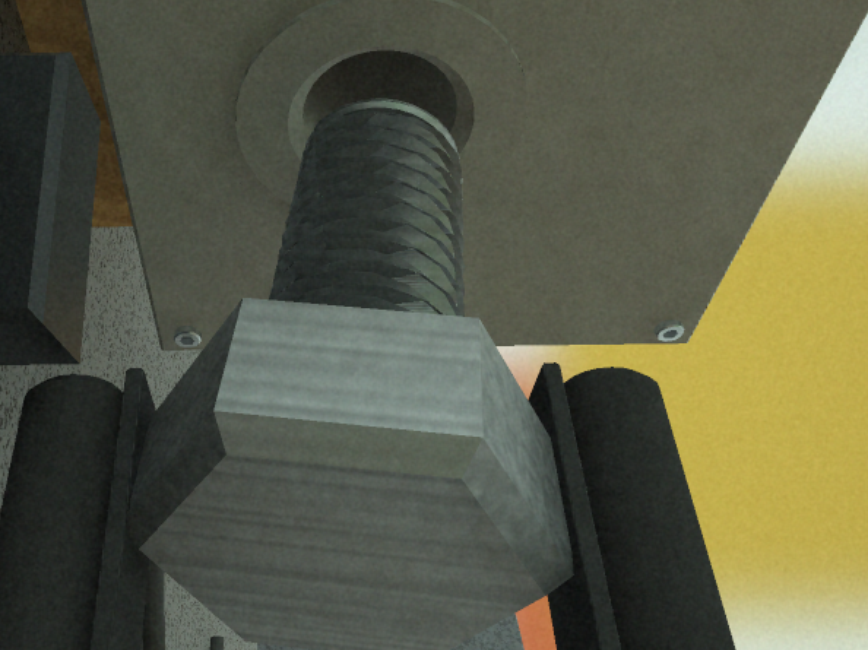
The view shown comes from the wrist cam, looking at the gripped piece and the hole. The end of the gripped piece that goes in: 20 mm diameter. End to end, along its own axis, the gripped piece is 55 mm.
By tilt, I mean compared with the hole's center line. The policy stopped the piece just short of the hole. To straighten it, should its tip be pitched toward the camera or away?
Its tip should be pitched toward the camera.
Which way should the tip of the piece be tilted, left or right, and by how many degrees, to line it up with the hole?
Left, 6.6 degrees
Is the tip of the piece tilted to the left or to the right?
The tip is tilted to the right.
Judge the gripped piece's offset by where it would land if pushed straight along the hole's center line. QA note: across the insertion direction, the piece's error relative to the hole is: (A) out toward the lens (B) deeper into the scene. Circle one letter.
A
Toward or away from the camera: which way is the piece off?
Toward the camera
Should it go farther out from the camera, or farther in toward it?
Farther out from the camera, 2.0 mm.
